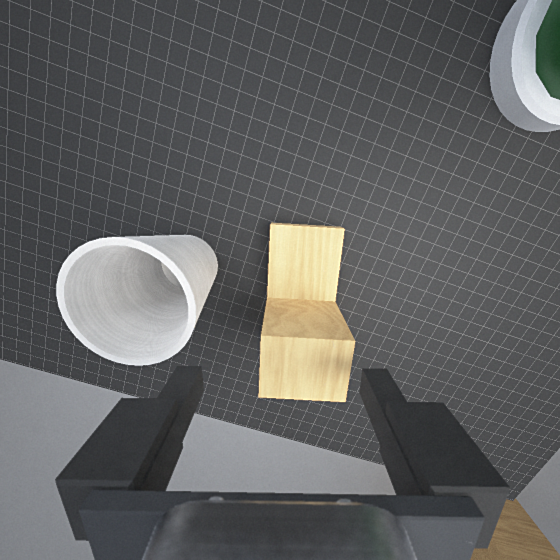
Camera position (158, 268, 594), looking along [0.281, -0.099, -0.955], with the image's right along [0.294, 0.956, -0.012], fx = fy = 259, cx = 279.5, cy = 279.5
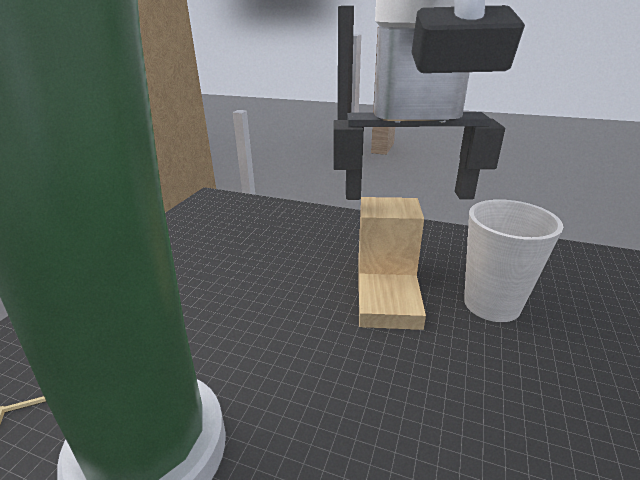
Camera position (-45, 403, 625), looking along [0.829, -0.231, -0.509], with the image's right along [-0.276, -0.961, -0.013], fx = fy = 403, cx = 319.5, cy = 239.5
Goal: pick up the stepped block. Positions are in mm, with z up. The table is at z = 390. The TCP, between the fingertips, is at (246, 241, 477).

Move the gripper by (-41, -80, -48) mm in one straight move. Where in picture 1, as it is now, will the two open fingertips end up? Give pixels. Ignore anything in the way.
(96, 312) and (215, 313)

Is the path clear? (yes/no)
no
